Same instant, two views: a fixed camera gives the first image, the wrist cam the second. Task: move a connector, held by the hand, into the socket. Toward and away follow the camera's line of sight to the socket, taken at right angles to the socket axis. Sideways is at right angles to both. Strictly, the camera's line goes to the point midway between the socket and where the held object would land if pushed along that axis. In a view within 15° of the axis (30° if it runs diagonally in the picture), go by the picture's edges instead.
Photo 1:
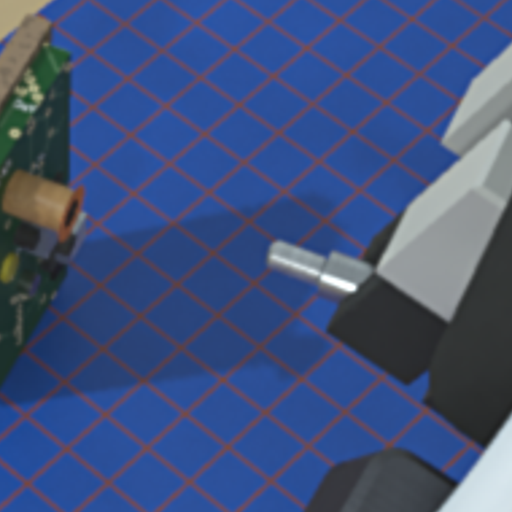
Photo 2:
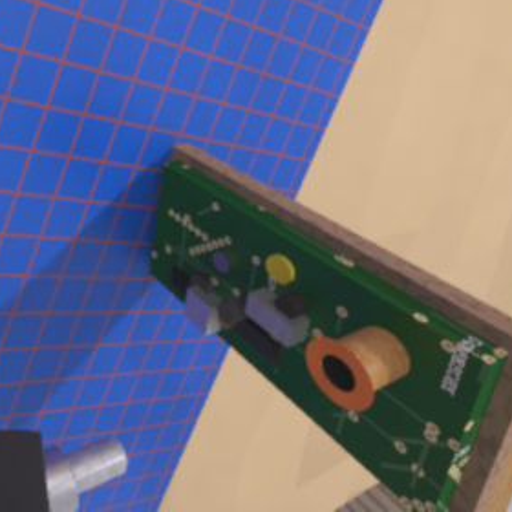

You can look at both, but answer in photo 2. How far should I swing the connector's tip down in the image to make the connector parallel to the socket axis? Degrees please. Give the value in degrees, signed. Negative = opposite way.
-1
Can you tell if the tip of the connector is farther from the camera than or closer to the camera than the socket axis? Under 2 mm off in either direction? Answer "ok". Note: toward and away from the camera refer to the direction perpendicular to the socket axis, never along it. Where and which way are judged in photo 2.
farther
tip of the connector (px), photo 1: (269, 252)
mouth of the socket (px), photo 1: (71, 213)
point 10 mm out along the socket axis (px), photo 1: (121, 232)
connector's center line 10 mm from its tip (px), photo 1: (320, 271)
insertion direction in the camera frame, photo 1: [-0.89, -0.34, 0.31]
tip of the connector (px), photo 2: (120, 452)
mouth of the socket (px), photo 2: (338, 373)
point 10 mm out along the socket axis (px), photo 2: (296, 393)
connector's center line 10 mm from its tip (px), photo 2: (69, 474)
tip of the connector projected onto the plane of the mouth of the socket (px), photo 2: (257, 388)
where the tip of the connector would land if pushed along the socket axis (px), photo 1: (107, 191)
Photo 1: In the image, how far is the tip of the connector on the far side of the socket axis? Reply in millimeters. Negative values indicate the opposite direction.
+19.7
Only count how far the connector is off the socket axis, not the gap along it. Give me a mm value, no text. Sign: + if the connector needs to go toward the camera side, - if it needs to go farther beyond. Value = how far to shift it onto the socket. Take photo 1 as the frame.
19.7
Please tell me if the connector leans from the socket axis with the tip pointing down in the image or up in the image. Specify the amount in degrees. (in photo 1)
0°
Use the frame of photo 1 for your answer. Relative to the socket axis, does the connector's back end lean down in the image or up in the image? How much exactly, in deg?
0°
